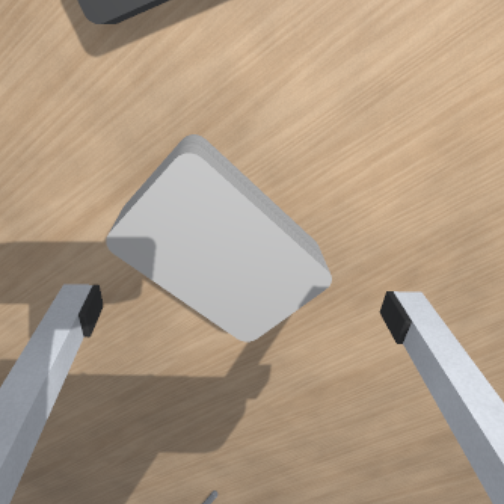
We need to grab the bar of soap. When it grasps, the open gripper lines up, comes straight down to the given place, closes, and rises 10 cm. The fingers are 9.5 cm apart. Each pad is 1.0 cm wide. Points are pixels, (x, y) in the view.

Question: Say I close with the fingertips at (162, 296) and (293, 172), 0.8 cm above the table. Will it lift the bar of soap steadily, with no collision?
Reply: Yes
